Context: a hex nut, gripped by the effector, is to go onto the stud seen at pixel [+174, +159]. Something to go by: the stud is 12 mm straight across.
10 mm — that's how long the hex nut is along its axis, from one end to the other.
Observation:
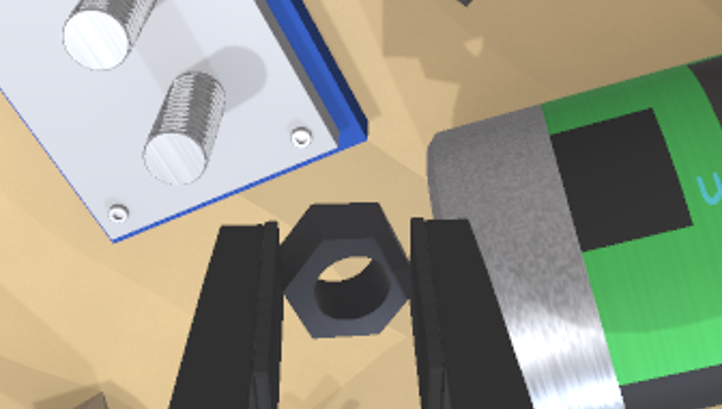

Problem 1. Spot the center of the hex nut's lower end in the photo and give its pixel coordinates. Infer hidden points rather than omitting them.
[338, 250]
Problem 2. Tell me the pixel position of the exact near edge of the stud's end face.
[179, 132]
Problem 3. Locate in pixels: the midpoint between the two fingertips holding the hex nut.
[345, 260]
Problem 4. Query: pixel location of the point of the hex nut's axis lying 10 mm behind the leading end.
[352, 288]
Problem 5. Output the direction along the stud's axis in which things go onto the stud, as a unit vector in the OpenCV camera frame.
[0.05, -0.51, 0.86]
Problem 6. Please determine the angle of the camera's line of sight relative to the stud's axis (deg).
33
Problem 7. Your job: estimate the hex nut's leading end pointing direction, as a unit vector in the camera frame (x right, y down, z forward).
[-0.20, -0.50, 0.84]
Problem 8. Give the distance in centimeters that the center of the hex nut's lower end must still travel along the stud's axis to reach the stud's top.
1.77 cm
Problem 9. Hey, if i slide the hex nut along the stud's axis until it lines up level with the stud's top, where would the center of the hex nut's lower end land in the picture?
[343, 192]
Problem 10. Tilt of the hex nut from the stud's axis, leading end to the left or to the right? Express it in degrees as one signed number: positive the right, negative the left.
-14
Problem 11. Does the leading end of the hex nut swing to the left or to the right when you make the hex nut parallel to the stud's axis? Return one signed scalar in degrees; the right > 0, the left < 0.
14
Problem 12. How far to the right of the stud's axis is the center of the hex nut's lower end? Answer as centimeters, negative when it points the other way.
3.08
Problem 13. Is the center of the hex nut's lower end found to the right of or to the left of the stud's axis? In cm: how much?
3.08 cm right
